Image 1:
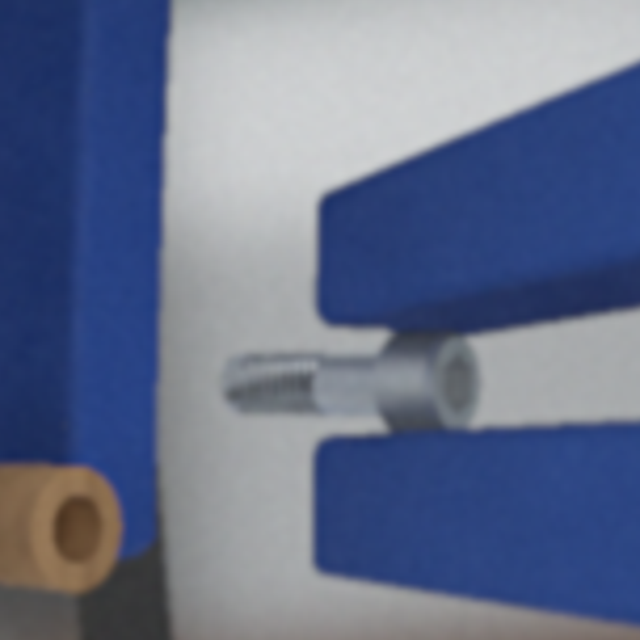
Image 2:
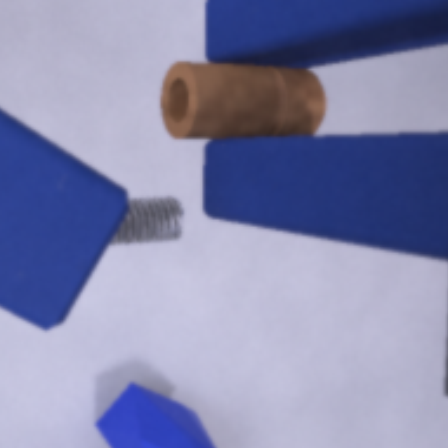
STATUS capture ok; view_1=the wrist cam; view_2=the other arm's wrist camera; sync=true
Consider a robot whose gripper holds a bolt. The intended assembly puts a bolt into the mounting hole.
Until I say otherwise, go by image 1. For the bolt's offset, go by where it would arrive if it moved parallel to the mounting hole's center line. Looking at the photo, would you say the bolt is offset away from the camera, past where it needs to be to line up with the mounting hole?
Yes
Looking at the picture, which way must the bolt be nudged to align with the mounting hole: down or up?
Down
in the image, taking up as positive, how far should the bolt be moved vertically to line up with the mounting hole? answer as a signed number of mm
-14 mm
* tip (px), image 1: [239, 383]
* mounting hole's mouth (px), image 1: [77, 529]
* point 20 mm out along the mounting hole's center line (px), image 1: [246, 539]
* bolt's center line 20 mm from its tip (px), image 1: [417, 383]
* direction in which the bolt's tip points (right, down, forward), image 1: [-0.81, -0.03, 0.58]
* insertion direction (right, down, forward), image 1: [-0.80, -0.02, 0.60]
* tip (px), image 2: [174, 218]
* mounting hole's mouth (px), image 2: [178, 100]
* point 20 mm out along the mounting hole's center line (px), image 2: [47, 97]
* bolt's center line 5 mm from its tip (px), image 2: [139, 220]
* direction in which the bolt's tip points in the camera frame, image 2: [0.87, -0.04, 0.48]
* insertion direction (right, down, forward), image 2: [0.87, -0.02, 0.50]
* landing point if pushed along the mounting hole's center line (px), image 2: [219, 216]
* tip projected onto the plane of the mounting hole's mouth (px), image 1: [186, 385]
